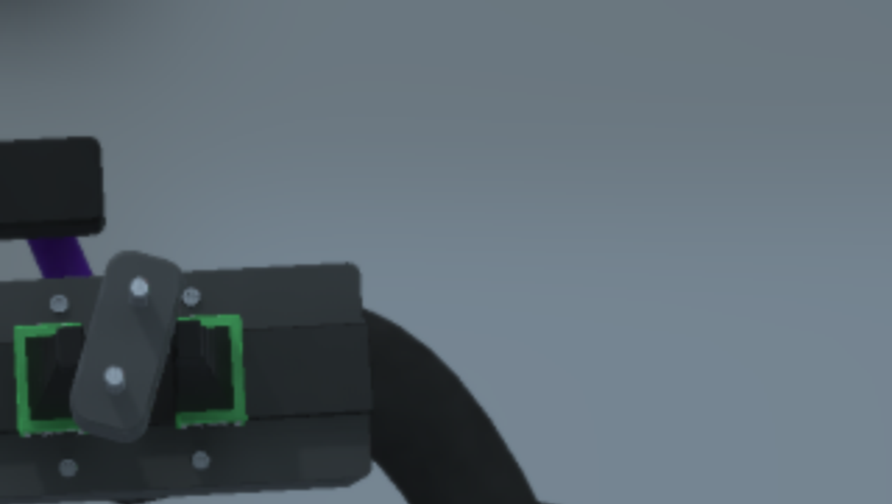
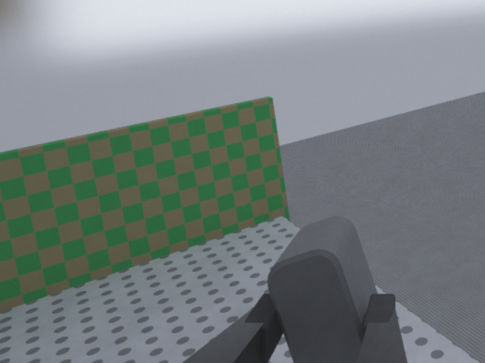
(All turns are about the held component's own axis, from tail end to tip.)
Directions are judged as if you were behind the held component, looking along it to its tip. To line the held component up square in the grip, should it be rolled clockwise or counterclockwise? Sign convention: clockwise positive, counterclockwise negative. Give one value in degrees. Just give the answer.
19

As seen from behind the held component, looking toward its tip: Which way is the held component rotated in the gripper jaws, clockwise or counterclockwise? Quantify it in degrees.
counterclockwise, 19°

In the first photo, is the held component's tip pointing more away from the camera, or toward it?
toward

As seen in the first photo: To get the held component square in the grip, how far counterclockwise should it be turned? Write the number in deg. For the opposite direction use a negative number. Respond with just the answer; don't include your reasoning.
19

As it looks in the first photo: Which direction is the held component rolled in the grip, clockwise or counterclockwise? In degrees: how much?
clockwise, 19°
